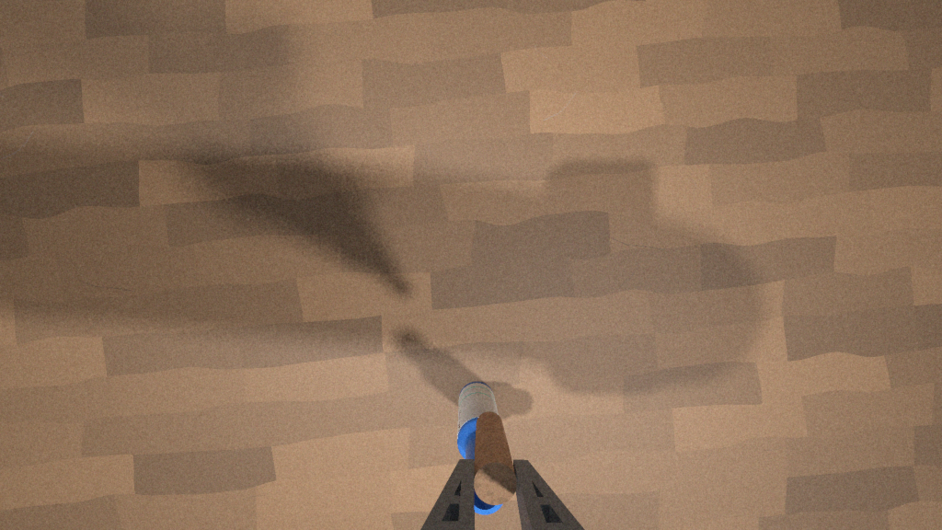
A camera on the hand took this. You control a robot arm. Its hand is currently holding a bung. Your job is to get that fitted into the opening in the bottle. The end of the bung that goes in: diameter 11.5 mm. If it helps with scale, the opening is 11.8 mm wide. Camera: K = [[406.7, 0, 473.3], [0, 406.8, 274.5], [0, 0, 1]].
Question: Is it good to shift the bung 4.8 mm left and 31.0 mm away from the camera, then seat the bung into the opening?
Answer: Yes. It's already straight, so go ahead.
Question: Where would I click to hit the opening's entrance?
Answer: (485, 495)
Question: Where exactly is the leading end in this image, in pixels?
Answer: (489, 424)
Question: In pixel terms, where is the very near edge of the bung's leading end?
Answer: (487, 411)
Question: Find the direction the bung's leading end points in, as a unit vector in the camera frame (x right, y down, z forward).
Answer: [0.00, -0.01, 1.00]
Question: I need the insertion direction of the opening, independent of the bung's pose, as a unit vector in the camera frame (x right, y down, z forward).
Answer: [-0.02, -0.03, 1.00]
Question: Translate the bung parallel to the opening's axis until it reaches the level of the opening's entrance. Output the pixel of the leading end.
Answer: (488, 419)
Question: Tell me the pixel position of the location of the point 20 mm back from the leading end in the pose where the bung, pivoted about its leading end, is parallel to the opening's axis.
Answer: (492, 448)
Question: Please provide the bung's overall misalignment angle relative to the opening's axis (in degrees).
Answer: 2
